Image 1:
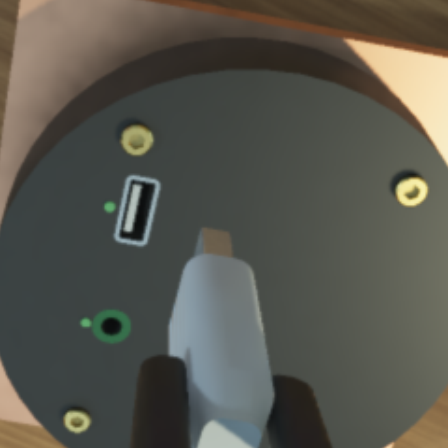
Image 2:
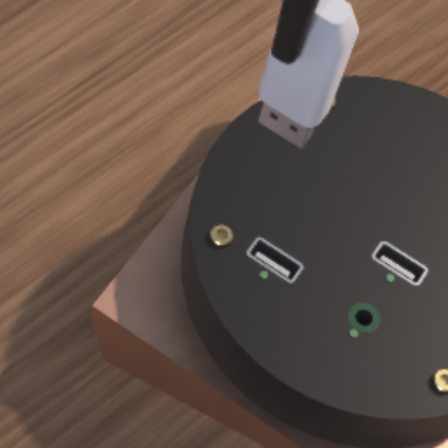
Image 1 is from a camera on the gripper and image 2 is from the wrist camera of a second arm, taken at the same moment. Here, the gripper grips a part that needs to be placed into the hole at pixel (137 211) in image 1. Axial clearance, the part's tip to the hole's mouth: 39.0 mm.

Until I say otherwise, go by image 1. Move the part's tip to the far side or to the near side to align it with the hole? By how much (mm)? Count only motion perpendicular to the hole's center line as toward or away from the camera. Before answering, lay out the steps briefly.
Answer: Image 1: leading end at [206, 264], hole at [137, 211]
Image 2: leading end at [284, 129], hole at [275, 259]
Let g be the gap along the axis, d the offset away from image 1's camera, and s the offset to the right in image 1
s ≈ 11.4 mm
In image 1 it looks 7.9 mm out along the axis: 0.42 g + 0.91 d - 0.06 s = 7.9
In image 2 it looks 28.6 mm out along the axis: 0.48 g + 0.02 d + 0.88 s = 28.6
Solving: g = 39.0 mm, d = -8.6 mm
So: 8.6 mm to the far side
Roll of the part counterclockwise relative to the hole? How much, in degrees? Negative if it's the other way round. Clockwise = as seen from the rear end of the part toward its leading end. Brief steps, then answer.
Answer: Across its leading end, its midline runs from [192, 261] to [220, 266]
Matched to the hole, that would run from [192, 261] to [220, 266]
So it's rolled about 0°
So: 0
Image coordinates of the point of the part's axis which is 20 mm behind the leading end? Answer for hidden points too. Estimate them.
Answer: [212, 331]
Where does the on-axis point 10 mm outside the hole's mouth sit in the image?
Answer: [136, 234]
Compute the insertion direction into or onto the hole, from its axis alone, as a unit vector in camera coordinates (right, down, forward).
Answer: [0.06, -0.55, 0.83]
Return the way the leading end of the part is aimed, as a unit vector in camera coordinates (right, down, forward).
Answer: [0.06, -0.55, 0.83]
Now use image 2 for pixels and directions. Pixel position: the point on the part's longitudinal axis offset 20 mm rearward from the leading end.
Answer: [300, 80]
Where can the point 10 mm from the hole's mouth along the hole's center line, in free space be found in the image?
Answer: [282, 241]
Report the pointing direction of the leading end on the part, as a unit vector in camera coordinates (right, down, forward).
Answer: [-0.15, 0.55, 0.82]
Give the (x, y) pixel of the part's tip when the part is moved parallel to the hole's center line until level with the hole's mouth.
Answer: [257, 211]
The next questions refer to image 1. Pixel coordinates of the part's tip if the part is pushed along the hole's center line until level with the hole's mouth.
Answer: [196, 166]
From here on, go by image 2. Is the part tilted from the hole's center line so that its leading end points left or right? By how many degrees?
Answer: 0°
